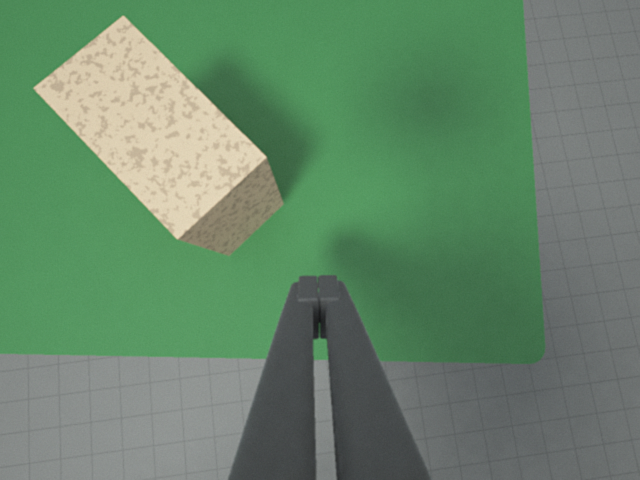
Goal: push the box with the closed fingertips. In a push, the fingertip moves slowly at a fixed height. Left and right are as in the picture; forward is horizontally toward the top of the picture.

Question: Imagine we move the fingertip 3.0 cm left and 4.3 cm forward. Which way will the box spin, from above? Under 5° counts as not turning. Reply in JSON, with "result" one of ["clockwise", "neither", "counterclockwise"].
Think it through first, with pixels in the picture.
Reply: The push goes from [318, 294] to [238, 176].
In the picture, it goes mostly up.
The center of mass is at [186, 159]. Projected to the push's height, it's at [173, 146].
The push's line passes right of the center of mass.
Pushing up, right of the center of mass, turns it counterclockwise.
Answer: {"result": "counterclockwise"}
